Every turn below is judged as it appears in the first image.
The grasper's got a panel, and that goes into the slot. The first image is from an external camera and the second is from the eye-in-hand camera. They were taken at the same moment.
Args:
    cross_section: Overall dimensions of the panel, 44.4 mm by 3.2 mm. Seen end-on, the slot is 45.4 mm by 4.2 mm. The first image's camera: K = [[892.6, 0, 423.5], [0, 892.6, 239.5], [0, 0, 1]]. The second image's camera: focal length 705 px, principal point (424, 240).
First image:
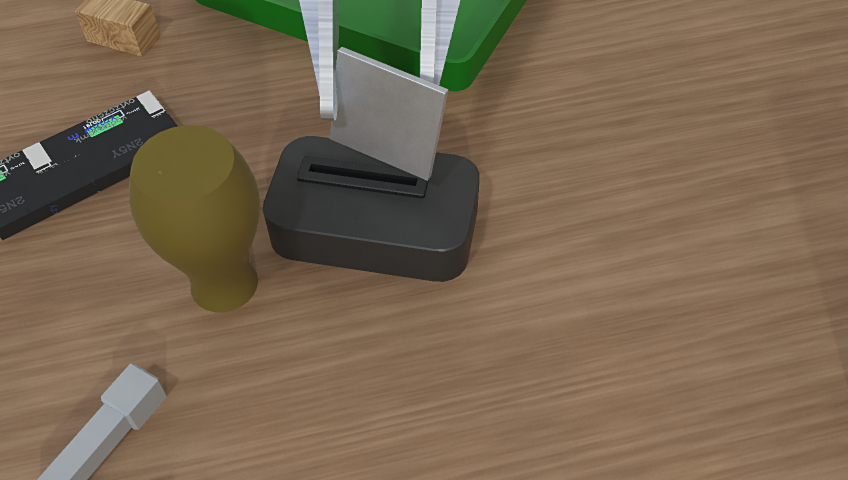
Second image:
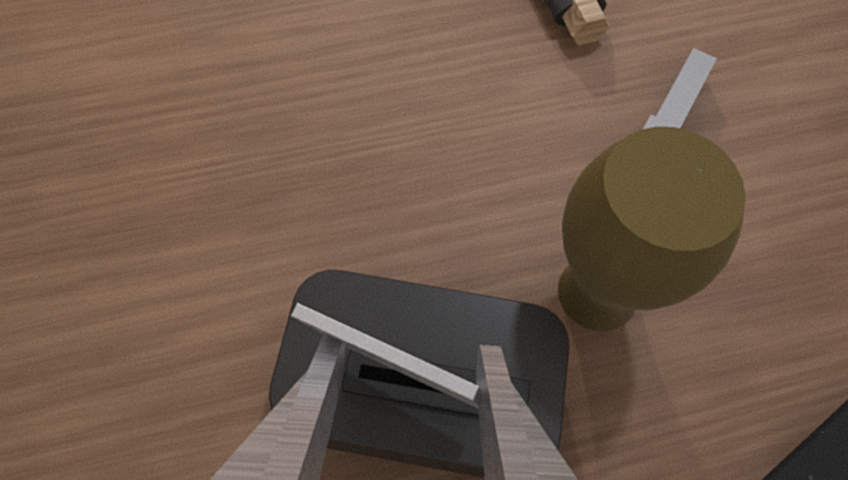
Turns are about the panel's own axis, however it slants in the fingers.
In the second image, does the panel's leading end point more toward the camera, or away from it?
away

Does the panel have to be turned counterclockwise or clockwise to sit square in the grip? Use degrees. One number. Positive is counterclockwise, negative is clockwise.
+22
